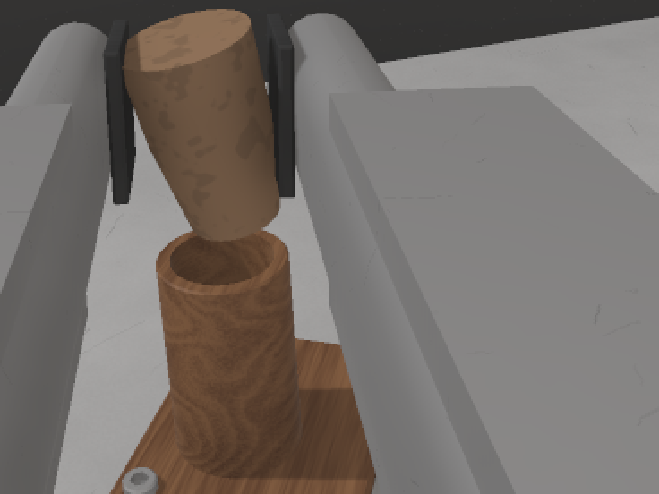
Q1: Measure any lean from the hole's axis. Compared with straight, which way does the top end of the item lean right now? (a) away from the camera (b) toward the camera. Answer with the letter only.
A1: b

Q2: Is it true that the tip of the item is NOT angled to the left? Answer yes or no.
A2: yes

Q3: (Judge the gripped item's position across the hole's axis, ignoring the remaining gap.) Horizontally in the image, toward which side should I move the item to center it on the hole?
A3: The left.

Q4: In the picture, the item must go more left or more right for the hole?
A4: More left

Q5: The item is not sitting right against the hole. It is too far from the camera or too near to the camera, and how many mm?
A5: Too near to the camera, by 21.6 mm.
